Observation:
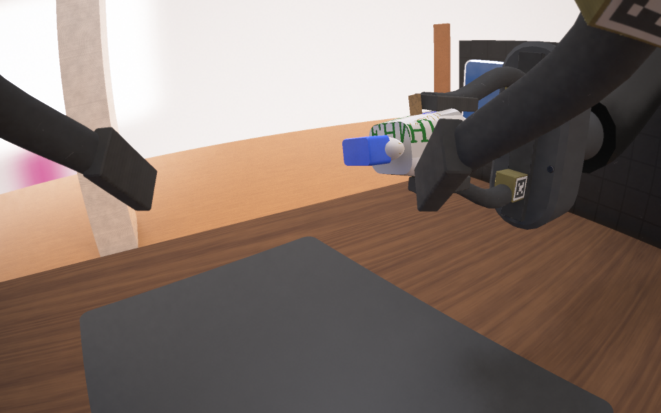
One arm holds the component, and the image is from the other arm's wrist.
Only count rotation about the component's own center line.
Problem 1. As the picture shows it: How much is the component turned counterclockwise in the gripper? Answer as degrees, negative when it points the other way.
12

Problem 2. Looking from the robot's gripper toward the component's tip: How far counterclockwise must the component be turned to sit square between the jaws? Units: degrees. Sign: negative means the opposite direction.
12

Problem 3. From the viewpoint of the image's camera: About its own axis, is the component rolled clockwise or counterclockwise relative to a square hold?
Counterclockwise

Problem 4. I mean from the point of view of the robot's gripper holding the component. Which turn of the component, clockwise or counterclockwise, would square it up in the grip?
Counterclockwise
